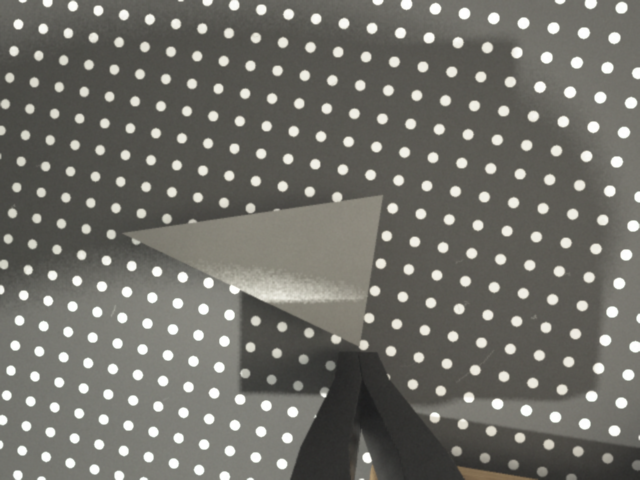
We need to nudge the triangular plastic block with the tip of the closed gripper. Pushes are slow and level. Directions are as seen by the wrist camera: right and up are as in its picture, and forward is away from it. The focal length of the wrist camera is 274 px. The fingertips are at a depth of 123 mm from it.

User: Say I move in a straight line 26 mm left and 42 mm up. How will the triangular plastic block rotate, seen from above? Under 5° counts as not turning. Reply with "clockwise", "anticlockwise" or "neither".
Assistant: anticlockwise

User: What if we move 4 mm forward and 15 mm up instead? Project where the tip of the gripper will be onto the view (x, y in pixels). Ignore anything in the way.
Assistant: (356, 339)

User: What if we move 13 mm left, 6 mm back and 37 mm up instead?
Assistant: (328, 295)

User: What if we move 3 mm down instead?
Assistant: (357, 382)

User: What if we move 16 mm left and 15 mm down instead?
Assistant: (322, 409)
